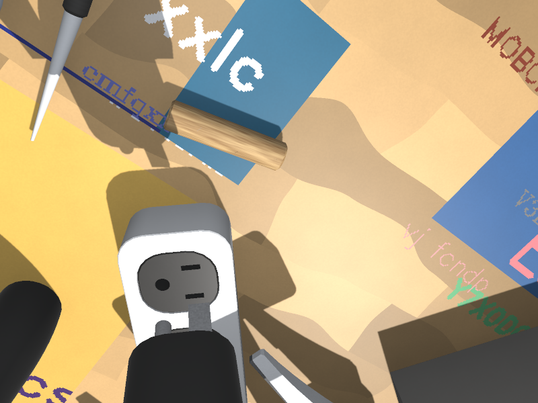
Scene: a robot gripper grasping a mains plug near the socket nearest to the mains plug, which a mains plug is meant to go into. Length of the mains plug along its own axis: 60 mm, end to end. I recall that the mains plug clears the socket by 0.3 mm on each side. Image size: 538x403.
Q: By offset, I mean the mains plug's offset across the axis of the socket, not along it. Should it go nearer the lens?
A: No
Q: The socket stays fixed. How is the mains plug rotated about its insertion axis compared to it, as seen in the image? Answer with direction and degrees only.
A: clockwise 3 degrees
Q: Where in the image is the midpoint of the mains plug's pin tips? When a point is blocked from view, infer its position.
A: (183, 323)
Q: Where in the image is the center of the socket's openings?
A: (178, 283)
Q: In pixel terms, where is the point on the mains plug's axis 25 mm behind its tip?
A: (183, 386)
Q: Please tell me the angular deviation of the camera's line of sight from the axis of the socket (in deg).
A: 35 deg
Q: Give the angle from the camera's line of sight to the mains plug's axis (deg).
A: 40 deg
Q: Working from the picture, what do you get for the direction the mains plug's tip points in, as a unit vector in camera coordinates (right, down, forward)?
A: [-0.17, -0.43, 0.89]
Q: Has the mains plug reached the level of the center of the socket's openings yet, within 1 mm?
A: no
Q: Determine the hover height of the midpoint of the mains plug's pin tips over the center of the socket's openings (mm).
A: 31 mm
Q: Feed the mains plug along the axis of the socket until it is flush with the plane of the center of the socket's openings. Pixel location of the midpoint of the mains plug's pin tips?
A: (188, 266)
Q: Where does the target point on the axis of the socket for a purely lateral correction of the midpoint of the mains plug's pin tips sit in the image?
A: (171, 341)
